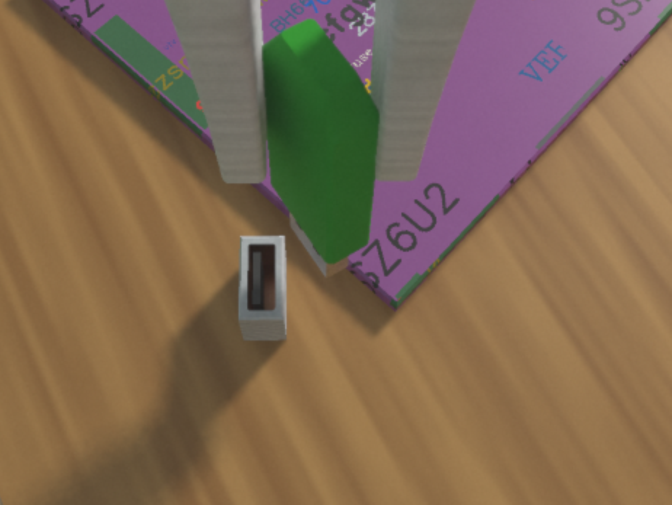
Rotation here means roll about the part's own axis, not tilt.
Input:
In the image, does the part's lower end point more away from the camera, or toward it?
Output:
Away
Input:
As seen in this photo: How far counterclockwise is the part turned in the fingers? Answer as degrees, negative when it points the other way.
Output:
31
